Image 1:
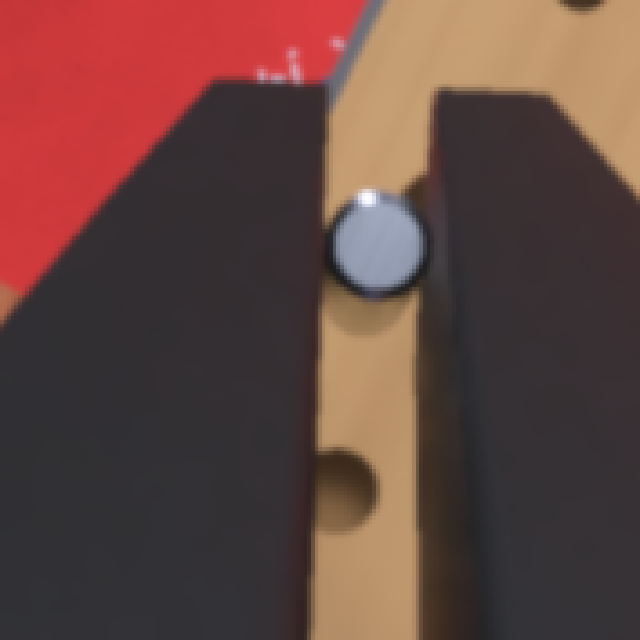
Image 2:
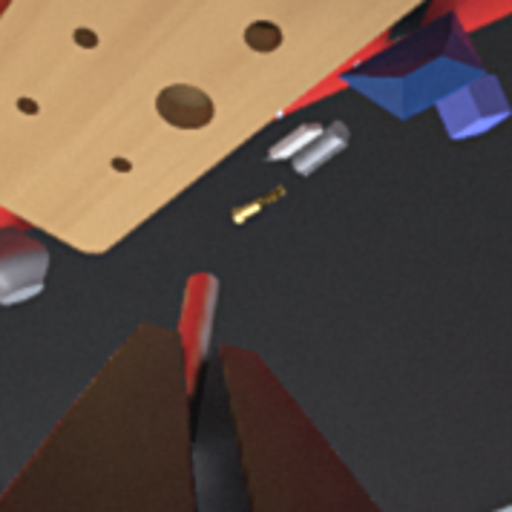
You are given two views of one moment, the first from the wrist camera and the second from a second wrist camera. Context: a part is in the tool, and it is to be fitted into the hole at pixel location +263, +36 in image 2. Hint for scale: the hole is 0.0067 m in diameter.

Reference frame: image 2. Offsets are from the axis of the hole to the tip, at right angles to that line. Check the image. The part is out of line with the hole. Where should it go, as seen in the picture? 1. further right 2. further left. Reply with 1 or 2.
1
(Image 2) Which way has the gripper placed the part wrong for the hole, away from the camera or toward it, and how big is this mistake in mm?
Away from the camera, 11.8 mm.
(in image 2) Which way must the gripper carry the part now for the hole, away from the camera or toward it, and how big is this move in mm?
Toward the camera, 11.8 mm.
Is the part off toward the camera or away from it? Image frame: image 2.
away
